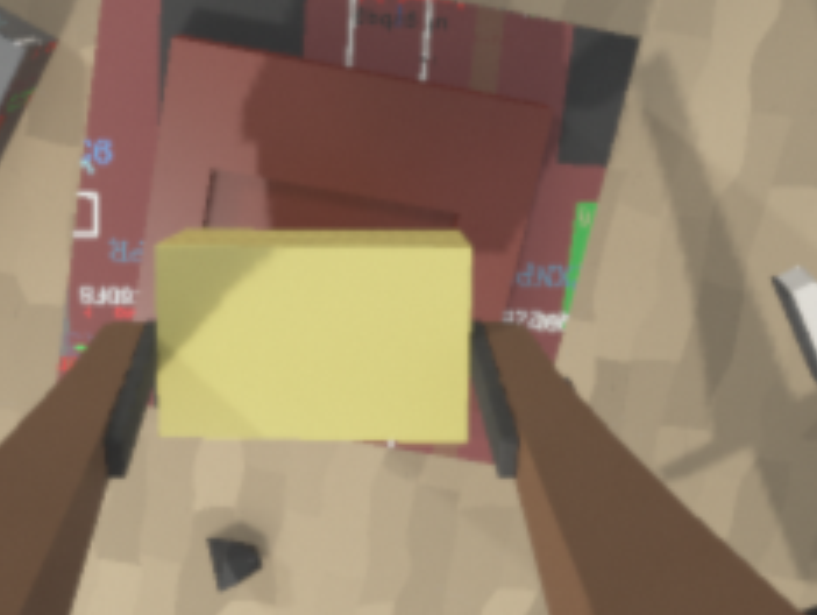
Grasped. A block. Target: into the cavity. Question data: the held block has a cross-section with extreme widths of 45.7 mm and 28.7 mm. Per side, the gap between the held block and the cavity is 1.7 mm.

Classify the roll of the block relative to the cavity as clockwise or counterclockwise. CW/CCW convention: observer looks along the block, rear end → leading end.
counterclockwise
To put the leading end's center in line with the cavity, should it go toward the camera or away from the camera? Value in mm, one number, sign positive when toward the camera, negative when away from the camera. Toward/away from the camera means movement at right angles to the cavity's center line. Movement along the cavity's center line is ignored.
-1.1
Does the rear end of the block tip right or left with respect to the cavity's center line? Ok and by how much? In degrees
left, 3 deg
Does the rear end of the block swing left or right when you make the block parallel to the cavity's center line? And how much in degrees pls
right, 3 deg
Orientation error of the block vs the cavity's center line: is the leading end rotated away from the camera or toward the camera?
away
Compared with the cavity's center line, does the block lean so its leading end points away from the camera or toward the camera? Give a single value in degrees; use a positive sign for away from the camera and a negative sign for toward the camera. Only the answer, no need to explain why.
8
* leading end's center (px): (321, 314)
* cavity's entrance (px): (321, 269)
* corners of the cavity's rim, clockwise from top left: (211, 168), (459, 213), (425, 365), (187, 323)
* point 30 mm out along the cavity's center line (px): (320, 315)
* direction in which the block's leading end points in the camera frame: [0.05, -0.16, 0.99]
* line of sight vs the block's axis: 10 deg
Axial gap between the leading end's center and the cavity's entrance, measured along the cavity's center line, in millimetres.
Unclear at this size: about 25 to 48 mm. A closer look would settle it.
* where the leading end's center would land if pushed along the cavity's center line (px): (322, 264)
